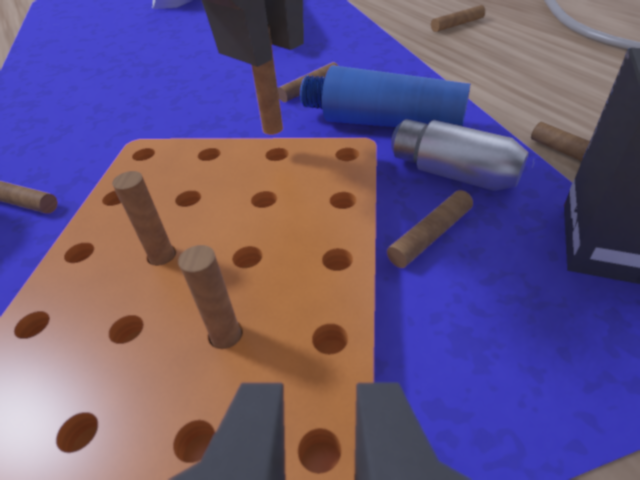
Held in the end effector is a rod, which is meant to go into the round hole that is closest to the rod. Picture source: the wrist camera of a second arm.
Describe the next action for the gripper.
It's lined up and straight, so slide it straight in.
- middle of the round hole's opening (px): [277, 154]
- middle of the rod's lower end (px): [273, 129]
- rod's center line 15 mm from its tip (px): [267, 94]
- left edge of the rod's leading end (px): [262, 130]
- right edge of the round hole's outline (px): [288, 152]
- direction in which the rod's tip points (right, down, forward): [0.07, 0.71, 0.70]
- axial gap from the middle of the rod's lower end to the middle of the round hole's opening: 12.1 mm
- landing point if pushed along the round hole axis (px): [277, 154]
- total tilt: 0 deg
